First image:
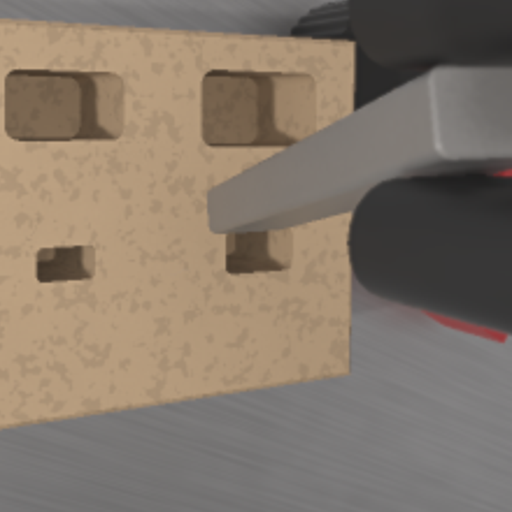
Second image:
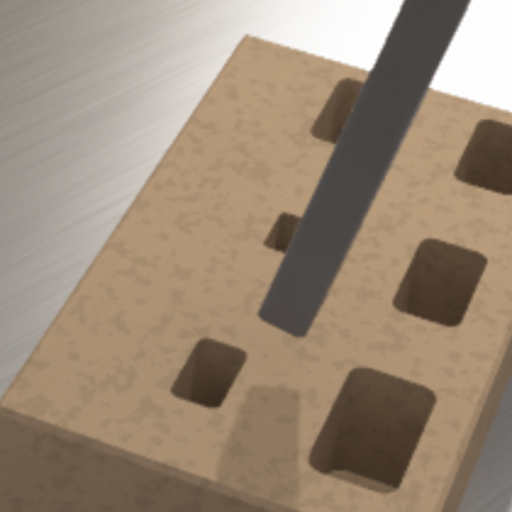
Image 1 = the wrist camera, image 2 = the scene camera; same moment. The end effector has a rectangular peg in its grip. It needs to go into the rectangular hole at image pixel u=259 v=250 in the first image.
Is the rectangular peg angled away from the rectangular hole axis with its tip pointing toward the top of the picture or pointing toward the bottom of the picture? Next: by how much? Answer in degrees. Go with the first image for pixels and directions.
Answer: down, 7 degrees
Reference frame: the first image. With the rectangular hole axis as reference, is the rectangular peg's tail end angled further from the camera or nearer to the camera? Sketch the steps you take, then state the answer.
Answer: Tip at (246, 209)
50 mm back along its center line: (343, 172)
If it were straight, that would be at (418, 240)
The difference has a component of 78.4 px nearer to the camera
At about 6.04 px/mm, that's 78.4 / 6.04 = 13.0 mm
Its tail end leans asin(13.0 / 50) = 15° that way, so its tip points further from the camera
Answer: nearer
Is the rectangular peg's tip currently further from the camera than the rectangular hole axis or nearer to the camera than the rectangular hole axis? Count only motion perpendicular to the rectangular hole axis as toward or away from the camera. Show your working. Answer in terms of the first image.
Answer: The first image: tip at (246, 209), rectangular hole at (259, 250)
The second image: tip at (290, 309), rectangular hole at (209, 372)
Let g be the gap along the axis, d the offset away from the first image's camera, and s the offset downward in the first image
s ≈ -7.1 mm
In the first image it looks -4.1 mm out along the axis: 0.5 g + 0.87 d + 0.03 s = -4.1
In the second image it looks 11.8 mm out along the axis: 0.72 g - 0.61 d + 0.34 s = 11.8
Solving: g = 10.7 mm, d = -10.6 mm
Answer: nearer
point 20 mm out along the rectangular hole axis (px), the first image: (313, 264)
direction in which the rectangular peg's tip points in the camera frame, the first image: [-0.31, 0.14, 0.94]
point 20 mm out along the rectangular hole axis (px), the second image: (222, 280)
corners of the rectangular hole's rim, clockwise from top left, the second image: (201, 335), (250, 352), (218, 411), (167, 394)
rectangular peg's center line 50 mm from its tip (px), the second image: (421, 35)
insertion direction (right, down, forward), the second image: [-0.05, 0.68, 0.73]
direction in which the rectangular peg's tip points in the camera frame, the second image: [-0.31, 0.74, 0.60]
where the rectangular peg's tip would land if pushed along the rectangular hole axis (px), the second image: (282, 357)
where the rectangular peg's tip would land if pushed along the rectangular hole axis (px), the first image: (220, 204)
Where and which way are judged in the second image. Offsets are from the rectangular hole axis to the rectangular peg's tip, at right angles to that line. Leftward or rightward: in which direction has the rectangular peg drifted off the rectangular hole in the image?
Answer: Rightward
